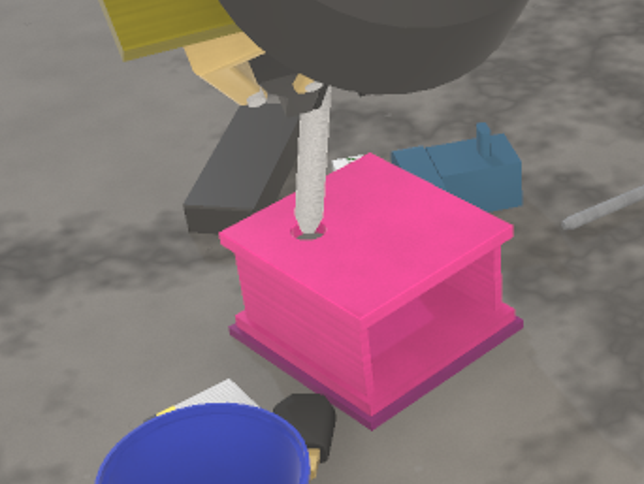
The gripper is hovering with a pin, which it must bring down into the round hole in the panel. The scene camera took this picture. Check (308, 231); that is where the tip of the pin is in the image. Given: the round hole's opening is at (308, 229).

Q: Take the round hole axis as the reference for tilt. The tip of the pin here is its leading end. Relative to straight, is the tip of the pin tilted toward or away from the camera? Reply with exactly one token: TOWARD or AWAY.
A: TOWARD
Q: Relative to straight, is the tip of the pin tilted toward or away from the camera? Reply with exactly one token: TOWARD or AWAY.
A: TOWARD
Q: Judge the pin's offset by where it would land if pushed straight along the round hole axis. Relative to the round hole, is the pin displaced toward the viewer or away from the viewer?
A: Toward the viewer
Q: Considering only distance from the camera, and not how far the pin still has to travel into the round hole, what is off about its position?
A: It is too close to the camera
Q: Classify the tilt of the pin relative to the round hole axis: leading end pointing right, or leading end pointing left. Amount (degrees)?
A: 11° left
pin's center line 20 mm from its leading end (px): (312, 163)
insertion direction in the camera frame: [0.03, 0.75, 0.66]
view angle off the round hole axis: 57°
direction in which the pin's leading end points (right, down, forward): [-0.11, 0.90, 0.42]
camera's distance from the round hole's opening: 40.3 cm
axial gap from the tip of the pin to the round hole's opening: 12.3 mm
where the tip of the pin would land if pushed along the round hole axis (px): (313, 267)
